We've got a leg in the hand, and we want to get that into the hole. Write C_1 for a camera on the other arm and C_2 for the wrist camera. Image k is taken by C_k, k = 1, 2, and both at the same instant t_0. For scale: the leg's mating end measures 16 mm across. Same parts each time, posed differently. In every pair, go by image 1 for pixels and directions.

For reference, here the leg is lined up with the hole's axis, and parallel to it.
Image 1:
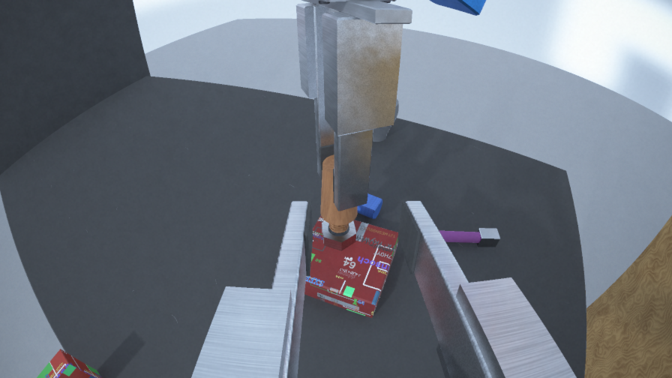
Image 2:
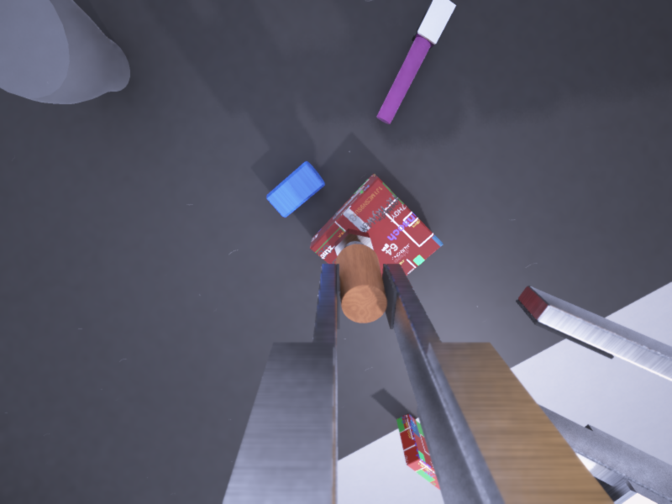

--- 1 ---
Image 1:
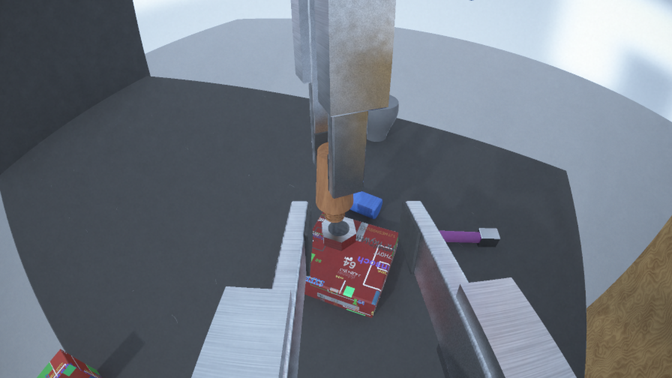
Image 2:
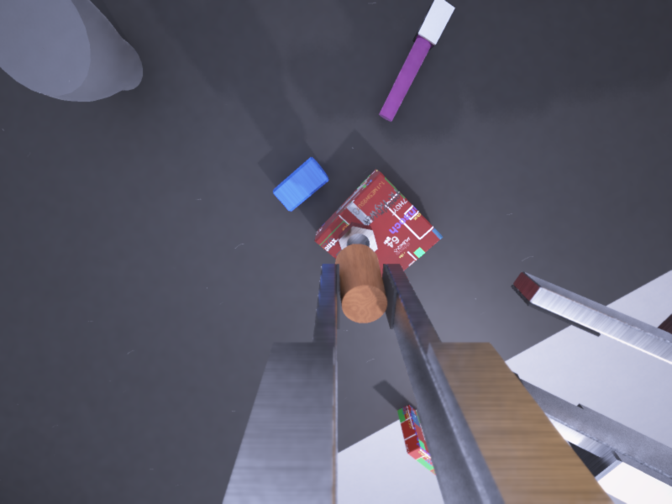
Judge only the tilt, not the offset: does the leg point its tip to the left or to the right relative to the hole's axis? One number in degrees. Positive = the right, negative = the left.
0
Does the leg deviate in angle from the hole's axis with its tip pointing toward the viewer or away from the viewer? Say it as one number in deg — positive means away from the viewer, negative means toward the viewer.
0
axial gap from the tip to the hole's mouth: 12 mm

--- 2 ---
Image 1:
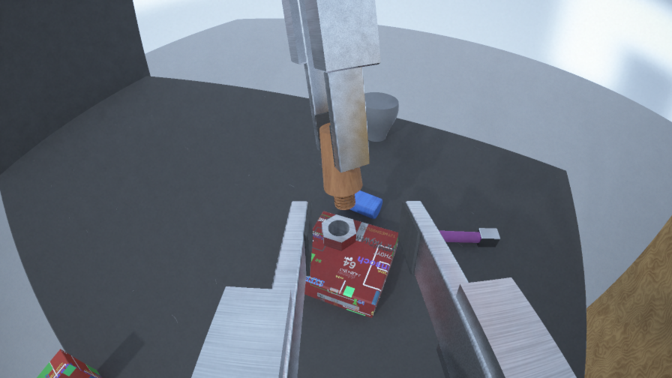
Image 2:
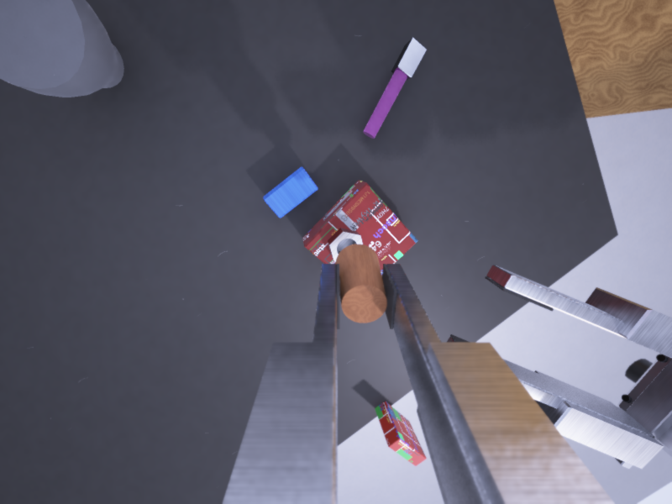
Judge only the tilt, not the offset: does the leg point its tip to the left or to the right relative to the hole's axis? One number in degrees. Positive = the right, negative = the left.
6
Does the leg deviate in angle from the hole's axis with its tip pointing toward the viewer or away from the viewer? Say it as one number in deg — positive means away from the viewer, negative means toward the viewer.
-9
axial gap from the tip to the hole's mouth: 25 mm

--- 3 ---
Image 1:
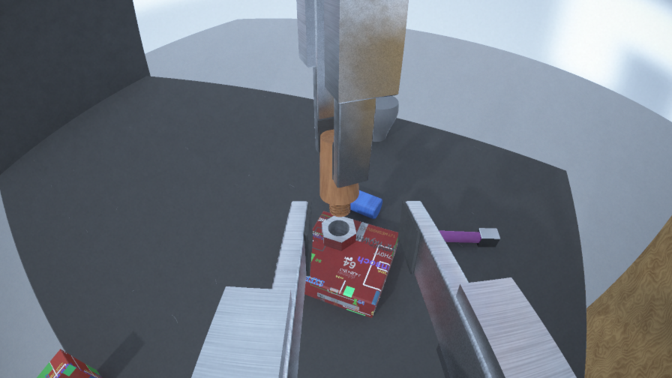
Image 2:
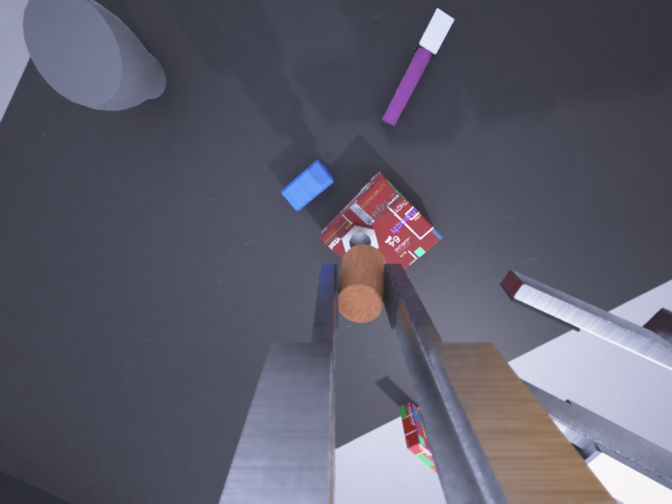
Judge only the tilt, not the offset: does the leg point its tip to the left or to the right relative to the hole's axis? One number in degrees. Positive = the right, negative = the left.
2
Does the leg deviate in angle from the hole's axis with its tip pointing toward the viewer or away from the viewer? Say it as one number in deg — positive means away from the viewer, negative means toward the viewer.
-5
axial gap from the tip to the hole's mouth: 22 mm

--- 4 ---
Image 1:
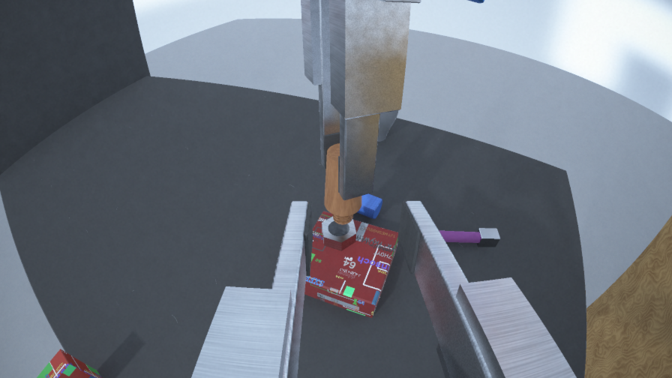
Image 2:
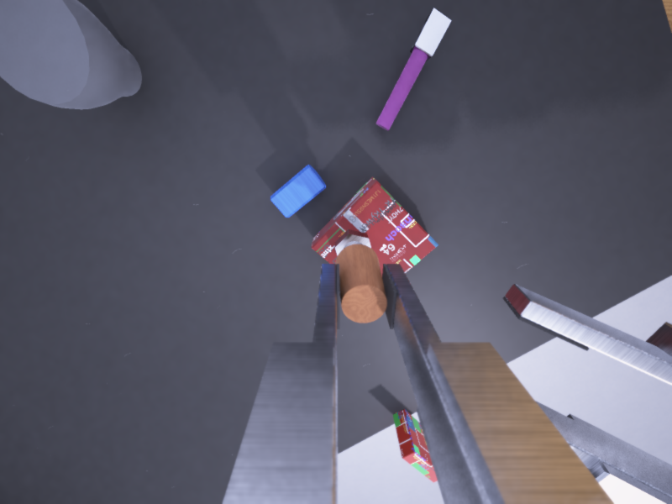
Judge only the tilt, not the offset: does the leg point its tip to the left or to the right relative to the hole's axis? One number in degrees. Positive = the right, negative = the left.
0
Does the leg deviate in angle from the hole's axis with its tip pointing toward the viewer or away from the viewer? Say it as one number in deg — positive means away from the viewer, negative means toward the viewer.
0
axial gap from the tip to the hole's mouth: 11 mm
